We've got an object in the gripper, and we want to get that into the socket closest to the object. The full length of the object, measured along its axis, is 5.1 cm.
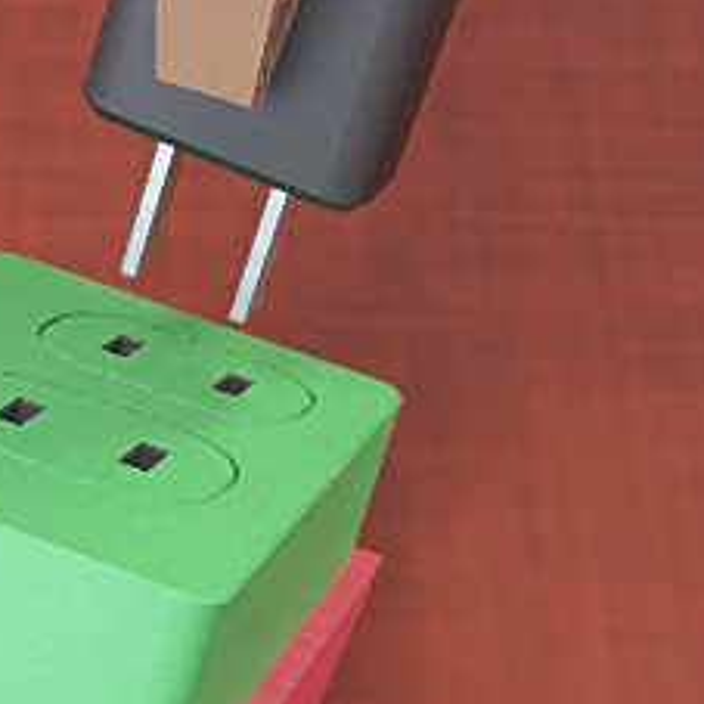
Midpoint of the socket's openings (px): (178, 365)
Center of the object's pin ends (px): (189, 292)
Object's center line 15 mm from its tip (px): (231, 162)
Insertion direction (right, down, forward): [-0.26, 0.89, 0.38]
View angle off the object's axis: 69°
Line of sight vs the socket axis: 74°
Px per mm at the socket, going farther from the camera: 2.6
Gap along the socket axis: 7.0 mm
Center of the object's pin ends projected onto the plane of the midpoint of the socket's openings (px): (172, 353)
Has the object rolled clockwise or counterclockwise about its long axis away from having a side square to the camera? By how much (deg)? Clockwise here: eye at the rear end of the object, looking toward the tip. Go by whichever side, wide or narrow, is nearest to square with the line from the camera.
Clockwise, 12°
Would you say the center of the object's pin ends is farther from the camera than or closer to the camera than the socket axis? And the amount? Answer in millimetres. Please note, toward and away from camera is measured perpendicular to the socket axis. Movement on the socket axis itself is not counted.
Farther, 4.0 mm
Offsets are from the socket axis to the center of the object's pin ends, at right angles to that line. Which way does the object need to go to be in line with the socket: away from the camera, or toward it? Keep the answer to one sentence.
It needs to go toward the camera.
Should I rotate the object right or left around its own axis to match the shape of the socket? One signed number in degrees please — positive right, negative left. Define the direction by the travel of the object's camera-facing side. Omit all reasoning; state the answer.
0
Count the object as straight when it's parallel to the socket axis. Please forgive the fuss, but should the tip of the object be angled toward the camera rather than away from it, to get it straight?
Yes
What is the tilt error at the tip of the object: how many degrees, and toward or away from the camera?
7° away from the camera
